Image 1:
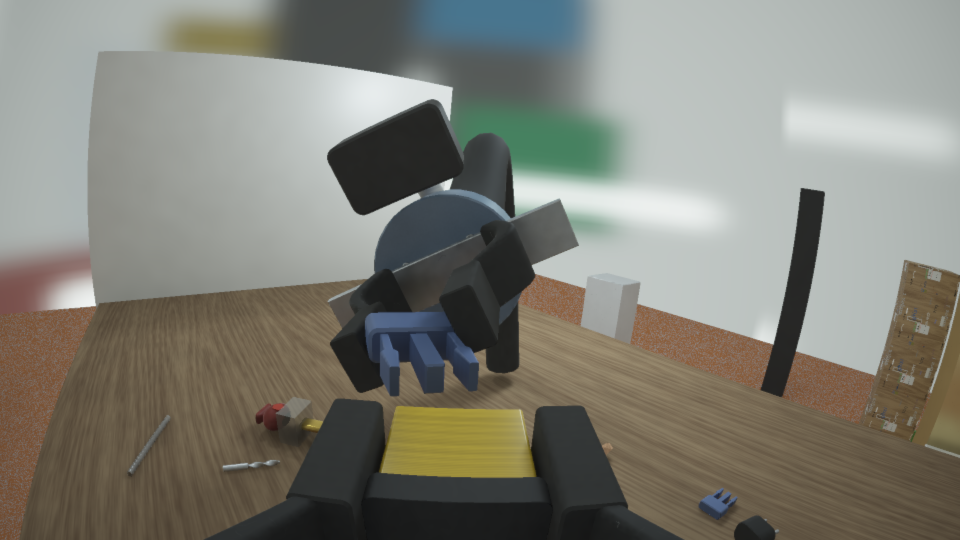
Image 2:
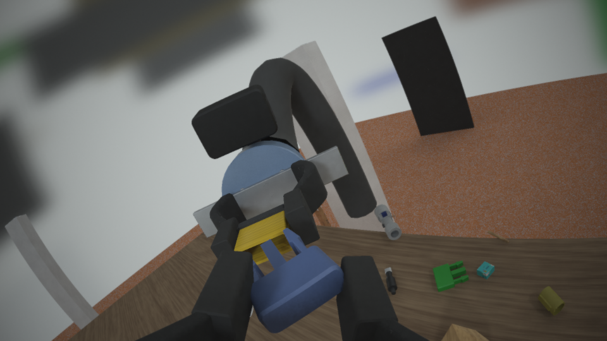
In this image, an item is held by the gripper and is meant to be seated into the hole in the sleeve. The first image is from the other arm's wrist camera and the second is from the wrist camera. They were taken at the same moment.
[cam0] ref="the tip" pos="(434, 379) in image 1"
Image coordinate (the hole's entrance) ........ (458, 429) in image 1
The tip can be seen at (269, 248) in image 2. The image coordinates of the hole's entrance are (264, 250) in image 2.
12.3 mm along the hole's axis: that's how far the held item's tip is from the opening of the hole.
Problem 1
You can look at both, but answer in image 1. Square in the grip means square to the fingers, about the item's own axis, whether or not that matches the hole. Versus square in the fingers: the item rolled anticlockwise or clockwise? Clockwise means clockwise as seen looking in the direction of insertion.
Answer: Anticlockwise
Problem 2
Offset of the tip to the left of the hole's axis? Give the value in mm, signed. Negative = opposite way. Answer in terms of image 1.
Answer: 6
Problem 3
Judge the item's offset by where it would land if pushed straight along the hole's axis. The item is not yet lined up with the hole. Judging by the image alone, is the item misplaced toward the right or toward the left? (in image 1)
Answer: Toward the left
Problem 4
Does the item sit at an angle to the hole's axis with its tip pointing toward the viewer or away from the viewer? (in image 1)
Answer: Toward
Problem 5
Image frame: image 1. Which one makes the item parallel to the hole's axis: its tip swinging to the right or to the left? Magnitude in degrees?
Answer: 16° left
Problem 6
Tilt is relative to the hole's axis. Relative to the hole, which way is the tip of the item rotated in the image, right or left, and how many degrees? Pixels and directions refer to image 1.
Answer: Right, 16 degrees
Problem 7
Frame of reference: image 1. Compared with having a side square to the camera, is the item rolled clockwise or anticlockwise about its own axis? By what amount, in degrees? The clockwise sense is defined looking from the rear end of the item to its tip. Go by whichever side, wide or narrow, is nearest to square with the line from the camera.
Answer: 26° anticlockwise
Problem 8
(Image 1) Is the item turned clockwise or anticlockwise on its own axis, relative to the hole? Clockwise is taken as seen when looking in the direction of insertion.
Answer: Anticlockwise
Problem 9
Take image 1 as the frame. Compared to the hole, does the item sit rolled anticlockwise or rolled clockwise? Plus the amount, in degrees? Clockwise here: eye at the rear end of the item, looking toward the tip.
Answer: 2° anticlockwise
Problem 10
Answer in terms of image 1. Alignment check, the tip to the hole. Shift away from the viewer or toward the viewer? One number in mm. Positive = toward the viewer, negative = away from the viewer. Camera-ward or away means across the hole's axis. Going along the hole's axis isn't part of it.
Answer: -6
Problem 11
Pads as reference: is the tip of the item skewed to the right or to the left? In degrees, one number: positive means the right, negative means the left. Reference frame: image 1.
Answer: 21
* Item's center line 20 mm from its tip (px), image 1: (419, 350)
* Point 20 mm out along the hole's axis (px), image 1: (459, 386)
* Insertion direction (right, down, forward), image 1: [0.03, 0.24, -0.97]
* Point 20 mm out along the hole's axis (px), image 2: (262, 274)
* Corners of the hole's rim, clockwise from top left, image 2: (236, 253), (284, 233), (292, 247), (245, 266)
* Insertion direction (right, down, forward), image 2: [-0.09, -0.23, 0.97]
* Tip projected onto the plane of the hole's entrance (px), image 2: (270, 235)
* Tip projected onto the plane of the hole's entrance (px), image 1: (431, 406)
